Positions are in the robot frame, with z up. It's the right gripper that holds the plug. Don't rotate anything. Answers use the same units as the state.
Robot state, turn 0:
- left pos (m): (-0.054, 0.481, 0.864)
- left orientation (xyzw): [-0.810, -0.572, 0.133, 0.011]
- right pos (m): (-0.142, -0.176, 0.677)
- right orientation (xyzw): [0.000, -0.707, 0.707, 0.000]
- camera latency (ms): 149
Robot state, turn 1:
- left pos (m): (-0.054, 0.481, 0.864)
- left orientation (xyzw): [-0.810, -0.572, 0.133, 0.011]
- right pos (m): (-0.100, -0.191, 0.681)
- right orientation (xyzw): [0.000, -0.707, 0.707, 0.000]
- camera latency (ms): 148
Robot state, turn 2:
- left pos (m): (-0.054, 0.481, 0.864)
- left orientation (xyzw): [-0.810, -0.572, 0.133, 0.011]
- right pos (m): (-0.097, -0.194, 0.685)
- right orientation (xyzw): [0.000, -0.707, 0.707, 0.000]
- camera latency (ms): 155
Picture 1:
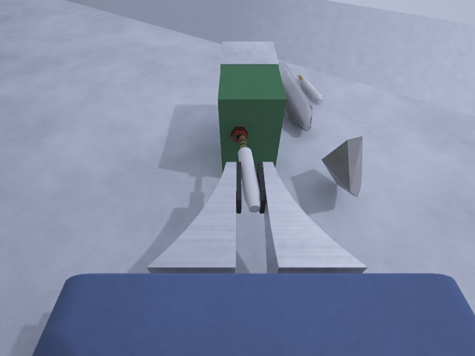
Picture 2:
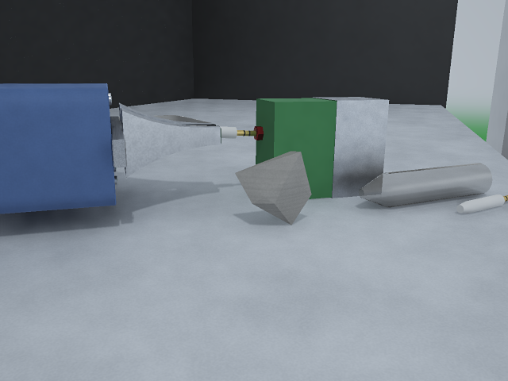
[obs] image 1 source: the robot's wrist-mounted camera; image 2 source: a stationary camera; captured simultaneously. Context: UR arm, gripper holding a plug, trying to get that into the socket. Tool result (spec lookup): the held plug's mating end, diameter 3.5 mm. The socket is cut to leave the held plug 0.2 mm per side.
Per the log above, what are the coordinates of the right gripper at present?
(-0.097, -0.194, 0.685)
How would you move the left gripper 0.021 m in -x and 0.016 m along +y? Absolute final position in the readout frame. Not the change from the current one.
(-0.075, 0.497, 0.864)
